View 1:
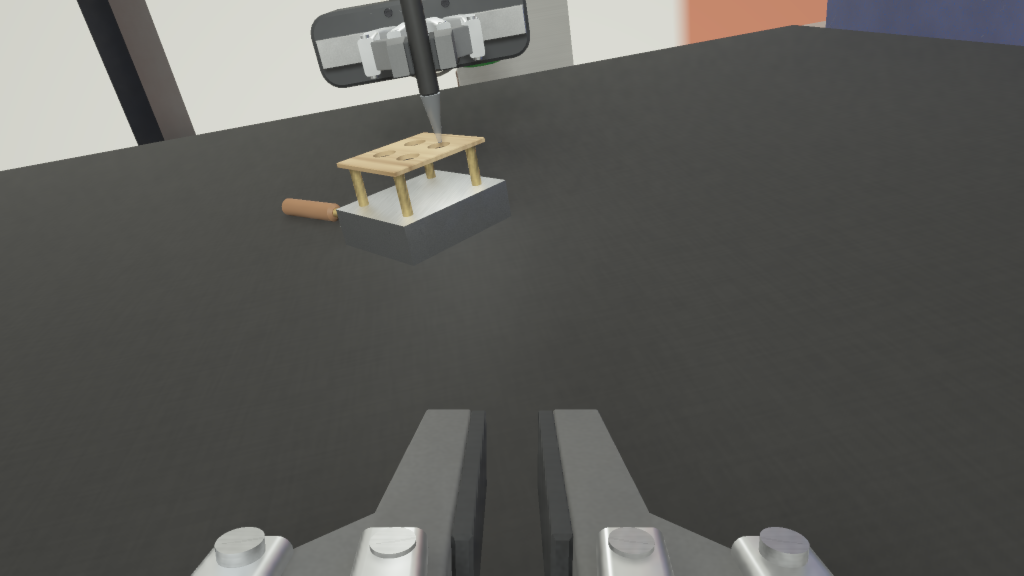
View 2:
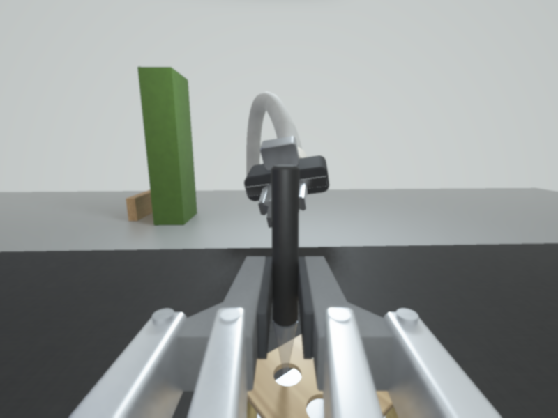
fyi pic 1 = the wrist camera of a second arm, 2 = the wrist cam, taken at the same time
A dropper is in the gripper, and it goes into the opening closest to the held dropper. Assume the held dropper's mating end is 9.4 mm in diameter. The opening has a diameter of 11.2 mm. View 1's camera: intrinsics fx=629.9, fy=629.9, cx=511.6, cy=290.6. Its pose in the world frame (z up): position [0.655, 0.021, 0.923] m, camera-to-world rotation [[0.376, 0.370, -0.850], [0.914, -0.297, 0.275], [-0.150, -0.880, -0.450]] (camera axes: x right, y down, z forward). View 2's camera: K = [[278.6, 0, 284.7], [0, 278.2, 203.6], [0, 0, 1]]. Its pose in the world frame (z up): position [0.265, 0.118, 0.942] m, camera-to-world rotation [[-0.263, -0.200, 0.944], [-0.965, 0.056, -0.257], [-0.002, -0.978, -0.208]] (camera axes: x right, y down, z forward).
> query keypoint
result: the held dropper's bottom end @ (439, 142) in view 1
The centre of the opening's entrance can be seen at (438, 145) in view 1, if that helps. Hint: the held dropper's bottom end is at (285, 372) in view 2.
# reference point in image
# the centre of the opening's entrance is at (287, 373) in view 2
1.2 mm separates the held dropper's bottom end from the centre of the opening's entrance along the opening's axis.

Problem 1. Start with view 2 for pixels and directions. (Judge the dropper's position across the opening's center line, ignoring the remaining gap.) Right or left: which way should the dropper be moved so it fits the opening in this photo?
right
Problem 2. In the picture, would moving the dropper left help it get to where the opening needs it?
No
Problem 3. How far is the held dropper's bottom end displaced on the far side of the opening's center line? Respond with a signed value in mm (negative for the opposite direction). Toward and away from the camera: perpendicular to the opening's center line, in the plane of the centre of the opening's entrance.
-0.6
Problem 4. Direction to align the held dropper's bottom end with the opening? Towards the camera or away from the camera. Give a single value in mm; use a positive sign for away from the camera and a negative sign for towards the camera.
+0.6
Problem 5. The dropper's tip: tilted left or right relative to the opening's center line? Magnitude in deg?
left, 0.1°
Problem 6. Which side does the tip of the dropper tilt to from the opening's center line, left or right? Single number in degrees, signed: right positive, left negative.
-0.1
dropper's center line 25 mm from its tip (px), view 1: (429, 89)
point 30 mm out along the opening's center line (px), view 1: (425, 81)
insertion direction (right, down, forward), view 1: [0.15, 0.88, 0.45]
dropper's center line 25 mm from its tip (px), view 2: (285, 315)
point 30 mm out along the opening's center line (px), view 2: (287, 305)
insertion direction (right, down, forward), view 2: [0.00, 0.98, 0.21]
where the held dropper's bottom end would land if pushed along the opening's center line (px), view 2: (285, 375)
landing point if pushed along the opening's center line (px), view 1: (440, 144)
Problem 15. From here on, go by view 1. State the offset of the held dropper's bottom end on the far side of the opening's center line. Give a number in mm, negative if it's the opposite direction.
+0.6
